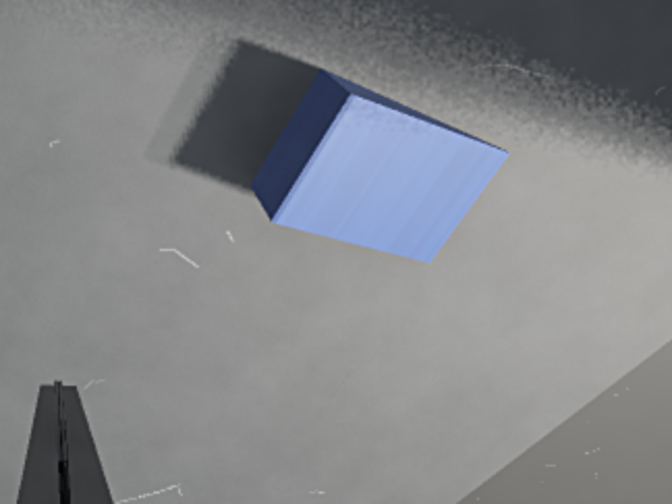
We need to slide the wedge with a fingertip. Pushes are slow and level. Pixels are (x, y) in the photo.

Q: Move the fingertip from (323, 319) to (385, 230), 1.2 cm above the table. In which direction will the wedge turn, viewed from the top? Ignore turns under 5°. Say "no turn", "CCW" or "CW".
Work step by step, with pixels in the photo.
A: In the photo, it goes mostly up.
The center of mass is at (361, 168).
The push's line passes right of the center of mass.
Pushing up, right of the center of mass, turns it counterclockwise.
Answer: CCW
